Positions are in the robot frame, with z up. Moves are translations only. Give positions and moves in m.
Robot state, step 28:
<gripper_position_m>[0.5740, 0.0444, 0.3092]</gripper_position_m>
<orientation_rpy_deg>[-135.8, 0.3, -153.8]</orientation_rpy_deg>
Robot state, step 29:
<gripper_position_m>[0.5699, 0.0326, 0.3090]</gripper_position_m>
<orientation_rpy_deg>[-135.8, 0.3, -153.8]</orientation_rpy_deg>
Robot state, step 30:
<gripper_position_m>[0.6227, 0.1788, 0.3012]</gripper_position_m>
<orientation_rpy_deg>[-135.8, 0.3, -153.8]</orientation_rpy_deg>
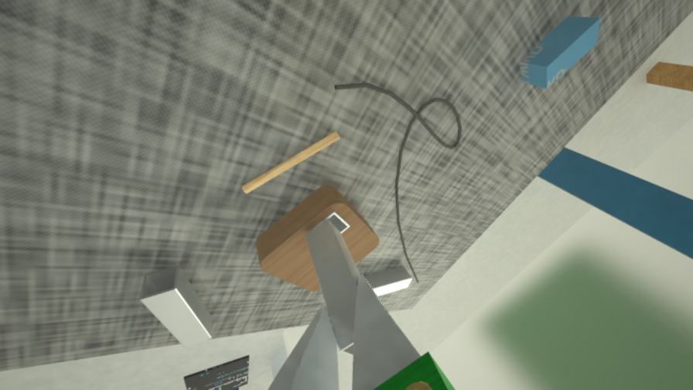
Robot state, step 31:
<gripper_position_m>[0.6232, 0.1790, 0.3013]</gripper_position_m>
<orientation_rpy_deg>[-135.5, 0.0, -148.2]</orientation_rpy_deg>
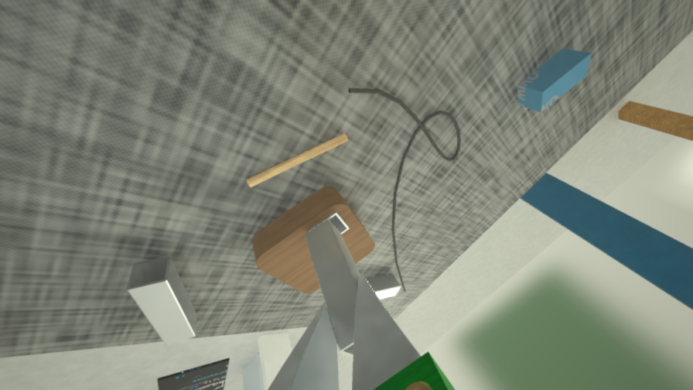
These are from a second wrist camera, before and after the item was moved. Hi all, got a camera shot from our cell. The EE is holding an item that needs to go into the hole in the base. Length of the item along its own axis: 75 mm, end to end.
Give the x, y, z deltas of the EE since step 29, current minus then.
[0.0533, 0.1464, -0.0077]

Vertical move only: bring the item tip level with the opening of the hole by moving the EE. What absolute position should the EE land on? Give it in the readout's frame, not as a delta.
[0.6232, 0.1790, 0.2981]

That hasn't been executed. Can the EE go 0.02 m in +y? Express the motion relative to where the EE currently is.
[0.0000, 0.0200, 0.0000]
